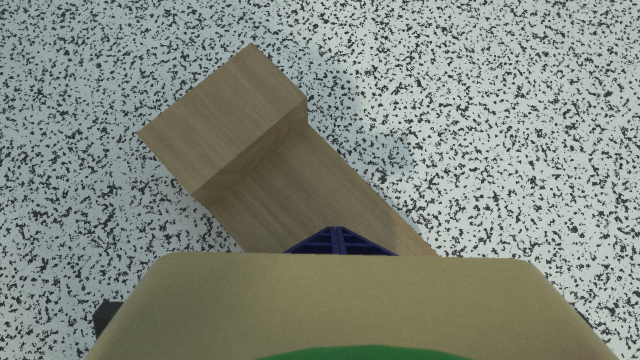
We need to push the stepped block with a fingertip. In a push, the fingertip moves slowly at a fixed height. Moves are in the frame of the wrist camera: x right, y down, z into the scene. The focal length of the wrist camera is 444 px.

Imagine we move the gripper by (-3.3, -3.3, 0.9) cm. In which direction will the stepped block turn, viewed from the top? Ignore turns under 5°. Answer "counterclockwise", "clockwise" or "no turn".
no turn

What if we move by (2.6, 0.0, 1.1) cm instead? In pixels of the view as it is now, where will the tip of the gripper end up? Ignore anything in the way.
(410, 235)

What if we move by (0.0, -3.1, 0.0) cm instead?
(335, 138)

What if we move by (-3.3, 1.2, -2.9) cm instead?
(204, 304)
